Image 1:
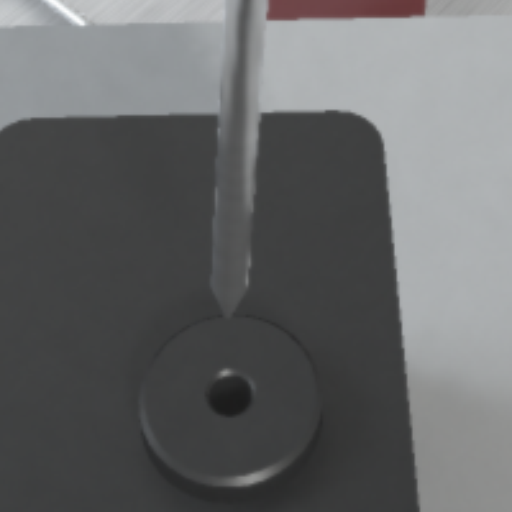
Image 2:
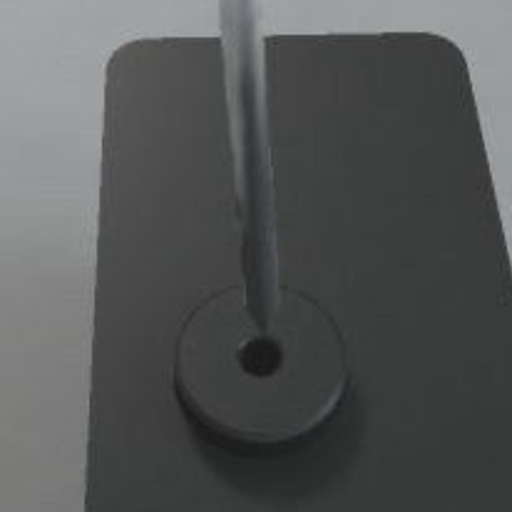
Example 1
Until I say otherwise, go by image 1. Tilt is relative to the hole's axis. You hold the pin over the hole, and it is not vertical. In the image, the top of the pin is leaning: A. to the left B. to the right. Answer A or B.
B

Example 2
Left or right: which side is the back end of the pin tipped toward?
Right

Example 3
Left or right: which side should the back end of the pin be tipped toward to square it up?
Left

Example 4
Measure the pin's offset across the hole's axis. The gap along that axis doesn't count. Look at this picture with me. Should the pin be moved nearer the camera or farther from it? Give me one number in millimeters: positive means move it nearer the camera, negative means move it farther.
+1.9 mm

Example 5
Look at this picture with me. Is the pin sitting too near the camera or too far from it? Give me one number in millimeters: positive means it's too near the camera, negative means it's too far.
-1.9 mm

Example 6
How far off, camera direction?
1.9 mm too far from the camera.
